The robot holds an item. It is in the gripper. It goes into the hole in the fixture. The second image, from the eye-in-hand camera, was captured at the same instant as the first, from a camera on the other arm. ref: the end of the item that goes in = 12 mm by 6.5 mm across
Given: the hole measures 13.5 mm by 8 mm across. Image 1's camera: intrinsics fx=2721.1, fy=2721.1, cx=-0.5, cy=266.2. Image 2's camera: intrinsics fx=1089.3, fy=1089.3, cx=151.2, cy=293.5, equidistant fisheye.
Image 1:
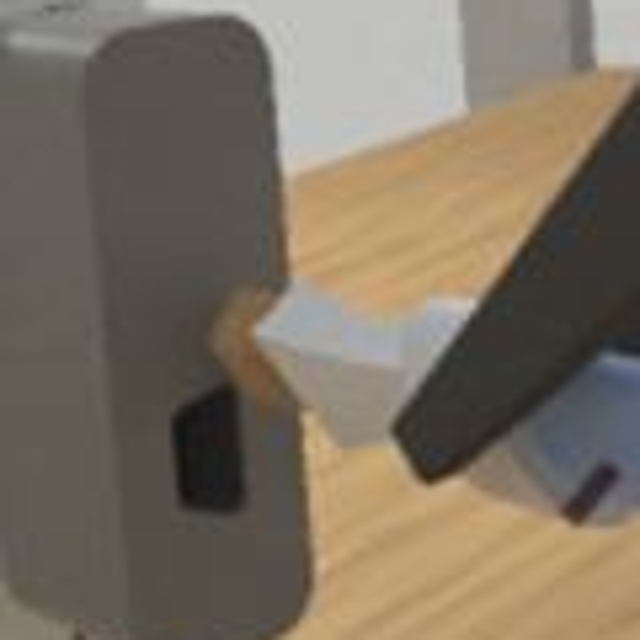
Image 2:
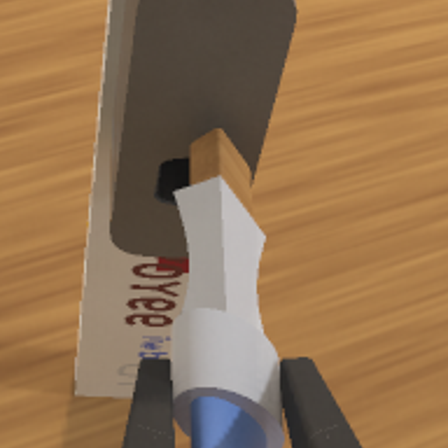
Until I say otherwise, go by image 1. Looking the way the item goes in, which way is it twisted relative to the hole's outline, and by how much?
Counterclockwise, 34°
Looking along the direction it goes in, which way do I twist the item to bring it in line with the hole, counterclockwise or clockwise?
Twist it 34° clockwise.
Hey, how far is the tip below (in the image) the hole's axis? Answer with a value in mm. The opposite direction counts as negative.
-11.6
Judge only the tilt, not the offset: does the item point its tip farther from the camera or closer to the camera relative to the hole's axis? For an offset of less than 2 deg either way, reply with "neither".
neither
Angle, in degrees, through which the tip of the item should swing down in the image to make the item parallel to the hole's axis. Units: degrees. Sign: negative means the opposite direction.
0
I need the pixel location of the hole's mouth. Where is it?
[208, 454]
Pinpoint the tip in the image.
[249, 349]
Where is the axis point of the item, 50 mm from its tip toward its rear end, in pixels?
[573, 422]
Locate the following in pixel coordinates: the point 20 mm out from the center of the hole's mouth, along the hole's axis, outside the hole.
[324, 489]
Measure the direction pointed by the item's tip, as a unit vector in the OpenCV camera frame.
[-0.48, -0.10, 0.87]
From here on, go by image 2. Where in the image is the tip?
[218, 153]
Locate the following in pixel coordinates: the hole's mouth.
[182, 182]
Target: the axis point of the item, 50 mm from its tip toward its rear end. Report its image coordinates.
[230, 429]
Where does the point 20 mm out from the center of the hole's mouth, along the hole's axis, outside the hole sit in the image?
[185, 278]
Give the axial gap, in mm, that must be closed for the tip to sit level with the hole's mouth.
2.4 mm
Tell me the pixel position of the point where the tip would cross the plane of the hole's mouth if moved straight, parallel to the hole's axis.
[217, 143]
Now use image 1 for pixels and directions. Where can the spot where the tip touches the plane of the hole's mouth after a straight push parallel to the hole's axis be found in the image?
[236, 346]
